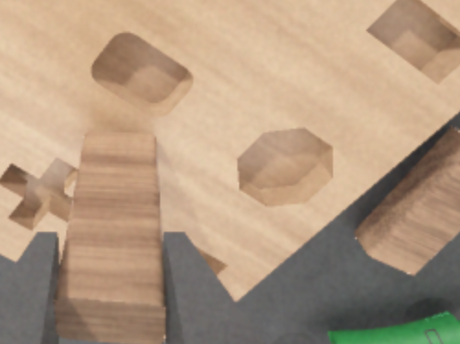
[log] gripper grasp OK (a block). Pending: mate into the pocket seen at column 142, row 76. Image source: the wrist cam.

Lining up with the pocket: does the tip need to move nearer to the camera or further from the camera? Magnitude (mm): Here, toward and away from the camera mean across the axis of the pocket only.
Nearer, 19.1 mm
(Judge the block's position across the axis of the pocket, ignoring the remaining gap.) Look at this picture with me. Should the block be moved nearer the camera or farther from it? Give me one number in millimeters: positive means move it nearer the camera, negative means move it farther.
+19.1 mm
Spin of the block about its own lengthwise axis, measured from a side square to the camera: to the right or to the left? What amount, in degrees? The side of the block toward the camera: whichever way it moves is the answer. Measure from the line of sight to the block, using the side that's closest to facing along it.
Left, 3°
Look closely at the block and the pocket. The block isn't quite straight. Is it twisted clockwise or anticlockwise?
anticlockwise
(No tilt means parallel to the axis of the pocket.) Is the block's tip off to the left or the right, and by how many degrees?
The right, 4°
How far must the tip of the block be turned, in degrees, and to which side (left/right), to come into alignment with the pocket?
4 degrees, left
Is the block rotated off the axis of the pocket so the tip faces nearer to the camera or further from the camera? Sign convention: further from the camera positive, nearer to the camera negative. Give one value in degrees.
-2
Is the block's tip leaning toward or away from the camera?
It's leaning toward the camera.
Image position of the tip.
[120, 149]
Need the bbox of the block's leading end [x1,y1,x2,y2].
[83, 130, 156, 167]
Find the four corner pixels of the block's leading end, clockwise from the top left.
[83, 130], [156, 133], [155, 167], [85, 164]
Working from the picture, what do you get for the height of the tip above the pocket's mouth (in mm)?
1.4 mm
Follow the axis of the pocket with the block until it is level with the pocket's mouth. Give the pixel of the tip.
[120, 146]
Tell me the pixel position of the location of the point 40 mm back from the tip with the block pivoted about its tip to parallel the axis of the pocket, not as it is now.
[126, 291]
